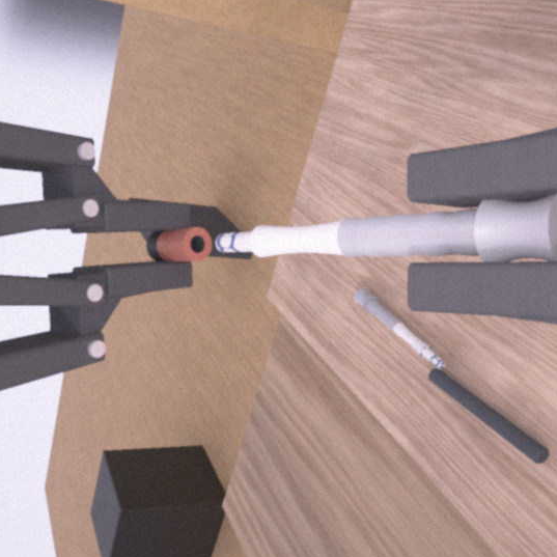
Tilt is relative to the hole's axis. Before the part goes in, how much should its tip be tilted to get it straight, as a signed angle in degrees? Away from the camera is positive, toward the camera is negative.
+4°
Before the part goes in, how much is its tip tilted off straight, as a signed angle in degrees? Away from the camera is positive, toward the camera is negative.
-4°
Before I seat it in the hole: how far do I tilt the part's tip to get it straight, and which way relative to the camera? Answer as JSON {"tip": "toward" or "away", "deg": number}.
{"tip": "away", "deg": 4}
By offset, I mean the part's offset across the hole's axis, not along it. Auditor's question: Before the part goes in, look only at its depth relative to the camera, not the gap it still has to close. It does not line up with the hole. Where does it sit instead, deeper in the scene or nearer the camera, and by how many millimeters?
Nearer the camera, 7.2 mm
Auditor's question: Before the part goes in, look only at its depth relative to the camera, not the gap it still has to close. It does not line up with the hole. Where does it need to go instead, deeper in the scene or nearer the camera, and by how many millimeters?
Deeper in the scene, 7.2 mm
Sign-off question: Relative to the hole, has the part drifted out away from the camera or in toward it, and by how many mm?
In toward the camera, 7.2 mm
